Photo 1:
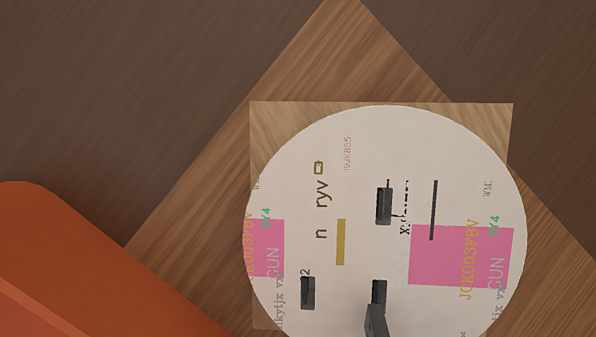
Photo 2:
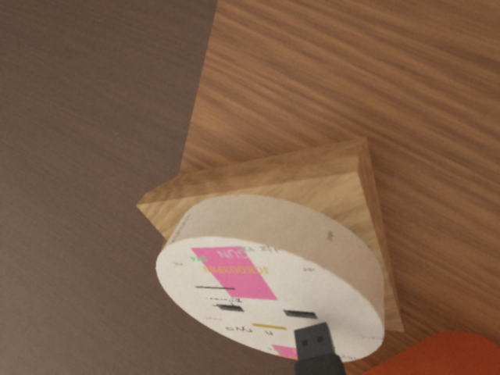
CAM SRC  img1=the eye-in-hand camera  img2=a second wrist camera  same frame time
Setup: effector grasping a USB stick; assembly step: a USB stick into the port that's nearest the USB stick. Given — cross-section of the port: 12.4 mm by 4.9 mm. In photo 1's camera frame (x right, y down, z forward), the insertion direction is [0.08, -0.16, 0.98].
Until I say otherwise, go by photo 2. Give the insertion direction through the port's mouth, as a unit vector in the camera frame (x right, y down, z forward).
[0.30, -0.66, 0.69]

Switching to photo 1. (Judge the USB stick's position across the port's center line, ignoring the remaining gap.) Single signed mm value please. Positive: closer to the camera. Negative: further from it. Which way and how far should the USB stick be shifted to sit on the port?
3.3

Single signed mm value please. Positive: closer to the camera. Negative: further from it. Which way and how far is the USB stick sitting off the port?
-3.3

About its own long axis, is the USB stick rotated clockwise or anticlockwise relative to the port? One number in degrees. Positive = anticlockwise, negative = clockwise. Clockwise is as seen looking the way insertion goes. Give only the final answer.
0

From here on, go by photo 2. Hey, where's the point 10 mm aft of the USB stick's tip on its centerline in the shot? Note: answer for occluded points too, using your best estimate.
(317, 357)

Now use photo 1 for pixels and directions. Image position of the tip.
(372, 315)

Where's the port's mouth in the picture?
(378, 297)

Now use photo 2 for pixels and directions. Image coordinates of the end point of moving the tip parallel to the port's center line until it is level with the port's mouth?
(313, 318)

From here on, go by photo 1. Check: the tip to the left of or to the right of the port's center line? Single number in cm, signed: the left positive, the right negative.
0.35

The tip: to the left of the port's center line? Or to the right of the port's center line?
Left

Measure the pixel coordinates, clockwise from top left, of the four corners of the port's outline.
(372, 279), (387, 280), (385, 314), (370, 313)

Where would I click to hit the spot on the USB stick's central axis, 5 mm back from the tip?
(375, 329)

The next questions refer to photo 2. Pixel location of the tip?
(311, 329)

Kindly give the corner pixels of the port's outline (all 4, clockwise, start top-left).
(282, 309), (314, 312), (318, 319), (287, 316)

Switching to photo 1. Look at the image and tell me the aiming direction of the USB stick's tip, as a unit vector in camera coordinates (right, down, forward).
[0.00, -0.51, 0.86]

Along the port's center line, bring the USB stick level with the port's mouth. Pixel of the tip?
(370, 308)

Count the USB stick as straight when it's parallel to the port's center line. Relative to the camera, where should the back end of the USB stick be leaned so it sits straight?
Toward the camera

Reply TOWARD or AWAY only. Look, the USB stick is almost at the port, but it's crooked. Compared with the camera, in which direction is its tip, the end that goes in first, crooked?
TOWARD

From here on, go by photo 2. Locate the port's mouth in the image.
(300, 314)

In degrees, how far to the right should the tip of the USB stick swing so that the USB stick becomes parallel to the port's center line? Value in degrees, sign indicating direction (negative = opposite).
18
